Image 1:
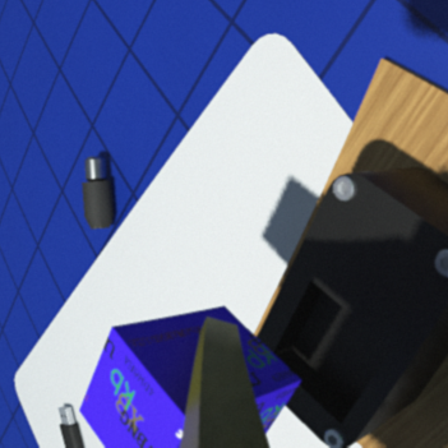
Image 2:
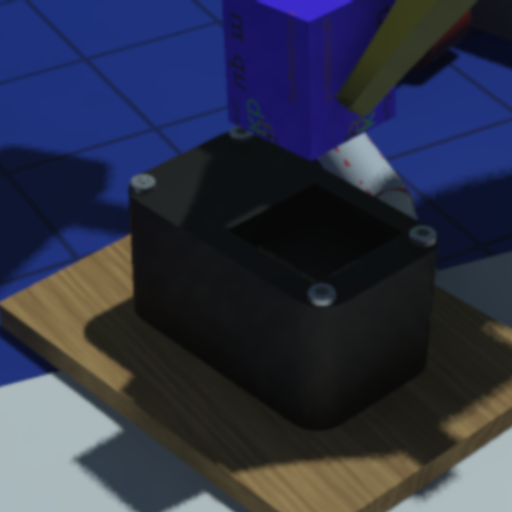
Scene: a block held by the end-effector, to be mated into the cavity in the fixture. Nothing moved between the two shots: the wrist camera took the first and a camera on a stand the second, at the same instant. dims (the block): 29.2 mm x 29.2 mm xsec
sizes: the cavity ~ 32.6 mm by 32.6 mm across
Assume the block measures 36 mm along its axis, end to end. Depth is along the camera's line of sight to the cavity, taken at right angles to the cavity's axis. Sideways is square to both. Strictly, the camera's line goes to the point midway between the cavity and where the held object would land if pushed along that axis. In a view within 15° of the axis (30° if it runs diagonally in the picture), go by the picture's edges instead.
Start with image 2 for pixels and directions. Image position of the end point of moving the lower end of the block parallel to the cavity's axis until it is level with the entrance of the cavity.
(307,235)

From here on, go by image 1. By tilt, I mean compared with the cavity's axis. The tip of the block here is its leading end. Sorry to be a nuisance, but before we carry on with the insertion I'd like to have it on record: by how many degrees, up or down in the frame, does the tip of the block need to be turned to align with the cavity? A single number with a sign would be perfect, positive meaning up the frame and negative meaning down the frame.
+2°

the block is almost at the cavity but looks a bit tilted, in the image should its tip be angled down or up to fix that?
its tip should be angled up.

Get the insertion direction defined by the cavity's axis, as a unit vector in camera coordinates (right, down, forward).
[0.70, 0.01, 0.72]

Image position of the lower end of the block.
(238,381)

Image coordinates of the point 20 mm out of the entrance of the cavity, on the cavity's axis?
(283,372)

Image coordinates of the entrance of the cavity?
(326,353)

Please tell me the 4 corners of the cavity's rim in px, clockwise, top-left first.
(310,280), (391,348), (340,424), (270,357)

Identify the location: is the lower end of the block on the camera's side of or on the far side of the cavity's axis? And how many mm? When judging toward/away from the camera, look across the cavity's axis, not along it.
far side, 1.4 mm

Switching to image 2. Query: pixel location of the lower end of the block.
(311,118)

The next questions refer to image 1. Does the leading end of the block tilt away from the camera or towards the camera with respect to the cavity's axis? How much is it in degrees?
away, 3 deg

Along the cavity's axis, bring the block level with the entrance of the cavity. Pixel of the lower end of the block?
(319,348)

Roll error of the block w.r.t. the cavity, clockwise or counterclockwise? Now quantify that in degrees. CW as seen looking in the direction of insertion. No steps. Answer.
0 deg

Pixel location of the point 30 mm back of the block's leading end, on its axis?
(148,410)

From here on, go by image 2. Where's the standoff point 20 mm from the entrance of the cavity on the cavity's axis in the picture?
(317,166)

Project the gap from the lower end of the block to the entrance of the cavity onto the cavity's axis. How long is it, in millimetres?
35.2 mm

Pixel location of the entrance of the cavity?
(315,231)

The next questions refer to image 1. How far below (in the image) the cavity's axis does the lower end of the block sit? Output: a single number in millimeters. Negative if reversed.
-2.4

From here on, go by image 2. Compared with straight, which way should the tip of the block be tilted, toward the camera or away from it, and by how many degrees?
Away from the camera, 2°
